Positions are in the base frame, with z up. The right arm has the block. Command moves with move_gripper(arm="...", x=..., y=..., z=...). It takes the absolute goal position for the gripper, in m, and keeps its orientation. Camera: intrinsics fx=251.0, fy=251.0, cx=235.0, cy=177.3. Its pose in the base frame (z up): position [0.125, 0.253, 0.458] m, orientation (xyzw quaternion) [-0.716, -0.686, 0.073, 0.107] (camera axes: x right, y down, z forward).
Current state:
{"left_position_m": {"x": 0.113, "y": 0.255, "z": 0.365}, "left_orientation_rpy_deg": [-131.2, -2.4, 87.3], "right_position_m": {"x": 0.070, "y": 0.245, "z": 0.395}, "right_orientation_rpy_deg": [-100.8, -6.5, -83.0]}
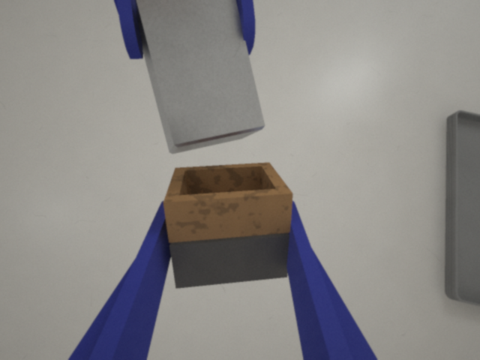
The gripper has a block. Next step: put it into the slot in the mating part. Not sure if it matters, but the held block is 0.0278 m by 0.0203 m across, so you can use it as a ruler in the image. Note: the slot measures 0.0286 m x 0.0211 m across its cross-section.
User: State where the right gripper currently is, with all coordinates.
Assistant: {"x": 0.070, "y": 0.245, "z": 0.395}

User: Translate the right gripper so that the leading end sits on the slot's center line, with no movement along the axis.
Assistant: move_gripper(arm="right", x=0.072, y=0.248, z=0.397)

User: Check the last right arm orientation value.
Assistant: [-100.8, -6.5, -83.0]
